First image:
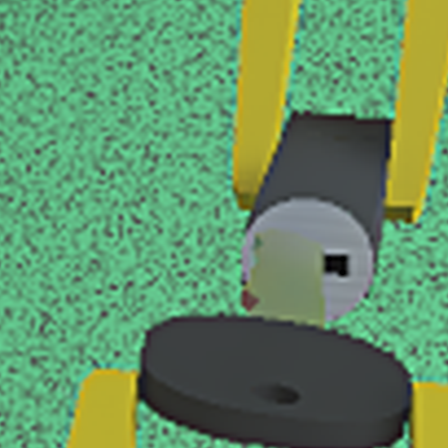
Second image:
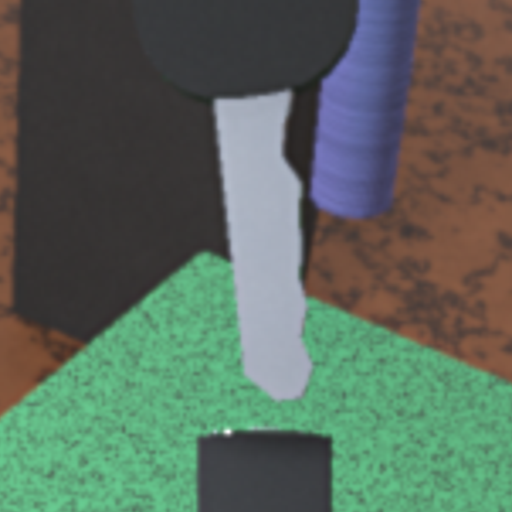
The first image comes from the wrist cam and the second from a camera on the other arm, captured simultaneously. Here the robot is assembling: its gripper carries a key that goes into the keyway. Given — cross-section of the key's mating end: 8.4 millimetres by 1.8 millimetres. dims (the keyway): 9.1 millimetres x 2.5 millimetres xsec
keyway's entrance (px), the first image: (307, 262)
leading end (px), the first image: (280, 238)
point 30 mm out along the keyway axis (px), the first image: (270, 385)
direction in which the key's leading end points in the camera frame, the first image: [0.03, -0.36, 0.93]
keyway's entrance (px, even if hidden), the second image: (264, 441)
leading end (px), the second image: (289, 400)
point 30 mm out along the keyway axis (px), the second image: (264, 159)
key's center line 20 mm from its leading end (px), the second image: (268, 202)
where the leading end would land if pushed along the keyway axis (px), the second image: (289, 434)
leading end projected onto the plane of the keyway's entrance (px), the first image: (284, 226)

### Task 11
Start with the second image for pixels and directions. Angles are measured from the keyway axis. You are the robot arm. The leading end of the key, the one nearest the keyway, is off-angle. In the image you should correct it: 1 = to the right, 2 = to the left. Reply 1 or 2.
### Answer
2

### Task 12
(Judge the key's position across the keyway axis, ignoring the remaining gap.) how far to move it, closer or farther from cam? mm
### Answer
farther, 4 mm

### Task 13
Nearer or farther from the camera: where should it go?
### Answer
farther

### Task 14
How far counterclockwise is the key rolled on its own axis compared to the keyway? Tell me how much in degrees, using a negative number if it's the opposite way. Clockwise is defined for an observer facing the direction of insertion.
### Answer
-6.3

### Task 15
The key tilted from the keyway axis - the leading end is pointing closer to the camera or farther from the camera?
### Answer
farther

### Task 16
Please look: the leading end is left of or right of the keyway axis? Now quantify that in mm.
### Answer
3 mm right

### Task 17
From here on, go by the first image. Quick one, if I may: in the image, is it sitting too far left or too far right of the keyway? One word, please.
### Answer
left

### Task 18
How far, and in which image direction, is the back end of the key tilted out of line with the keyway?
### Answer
4.7° to the right

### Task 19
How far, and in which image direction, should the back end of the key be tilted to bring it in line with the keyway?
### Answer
4.7° to the left
